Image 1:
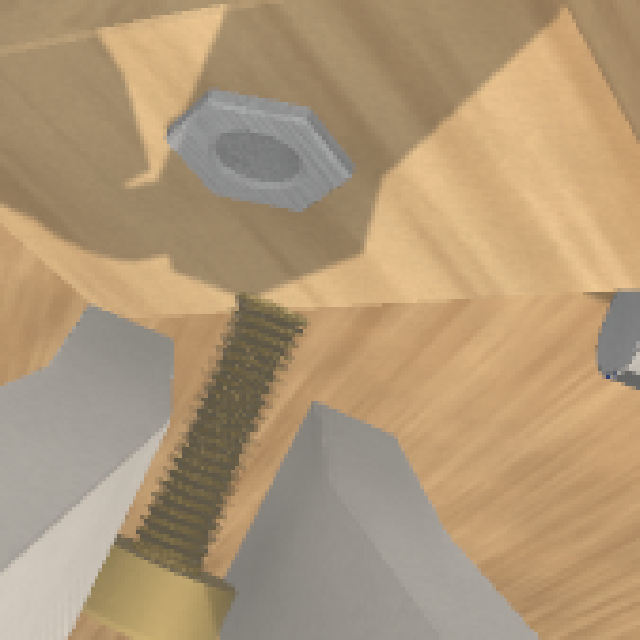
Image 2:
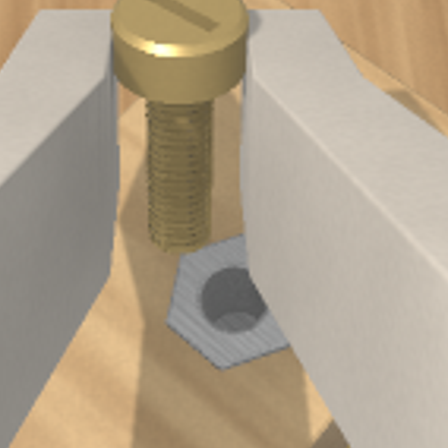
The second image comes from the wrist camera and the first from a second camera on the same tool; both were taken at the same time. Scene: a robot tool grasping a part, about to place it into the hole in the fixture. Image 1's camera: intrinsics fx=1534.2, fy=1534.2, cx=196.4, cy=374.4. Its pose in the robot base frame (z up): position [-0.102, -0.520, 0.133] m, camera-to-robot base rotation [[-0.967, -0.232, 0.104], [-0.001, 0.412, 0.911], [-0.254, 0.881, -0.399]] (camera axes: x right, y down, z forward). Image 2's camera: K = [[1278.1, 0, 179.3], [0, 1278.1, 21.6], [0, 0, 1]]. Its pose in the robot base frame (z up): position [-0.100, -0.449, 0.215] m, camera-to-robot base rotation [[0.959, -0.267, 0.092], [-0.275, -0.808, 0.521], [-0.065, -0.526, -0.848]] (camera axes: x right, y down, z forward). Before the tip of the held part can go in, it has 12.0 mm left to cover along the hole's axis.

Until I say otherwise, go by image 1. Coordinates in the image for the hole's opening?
[256, 161]

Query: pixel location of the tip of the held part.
[274, 306]

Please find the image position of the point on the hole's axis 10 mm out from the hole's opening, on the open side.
[231, 248]

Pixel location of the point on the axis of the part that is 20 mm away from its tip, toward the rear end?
[193, 495]

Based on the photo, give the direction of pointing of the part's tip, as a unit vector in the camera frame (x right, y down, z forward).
[0.39, -0.92, 0.02]

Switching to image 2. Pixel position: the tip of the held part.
[179, 233]

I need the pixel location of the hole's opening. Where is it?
[233, 297]

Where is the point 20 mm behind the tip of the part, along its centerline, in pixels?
[179, 108]

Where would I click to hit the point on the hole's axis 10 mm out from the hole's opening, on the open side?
[231, 269]

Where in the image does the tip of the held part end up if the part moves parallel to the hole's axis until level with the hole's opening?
[185, 268]

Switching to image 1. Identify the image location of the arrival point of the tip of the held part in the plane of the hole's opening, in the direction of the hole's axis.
[302, 202]

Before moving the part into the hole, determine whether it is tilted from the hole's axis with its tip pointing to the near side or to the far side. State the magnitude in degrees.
22 degrees to the near side

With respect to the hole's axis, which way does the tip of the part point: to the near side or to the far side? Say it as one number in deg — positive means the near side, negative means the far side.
22

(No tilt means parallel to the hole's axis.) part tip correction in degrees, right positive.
-8

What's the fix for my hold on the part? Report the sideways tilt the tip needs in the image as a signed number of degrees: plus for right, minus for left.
-8°

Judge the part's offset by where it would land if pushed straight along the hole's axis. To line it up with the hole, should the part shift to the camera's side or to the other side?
the camera's side

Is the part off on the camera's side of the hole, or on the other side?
the other side

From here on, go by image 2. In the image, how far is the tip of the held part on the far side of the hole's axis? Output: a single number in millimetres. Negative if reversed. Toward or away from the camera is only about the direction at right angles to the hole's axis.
4.8

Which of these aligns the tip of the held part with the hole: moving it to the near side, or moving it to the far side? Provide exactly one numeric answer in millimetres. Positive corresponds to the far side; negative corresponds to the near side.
-4.8
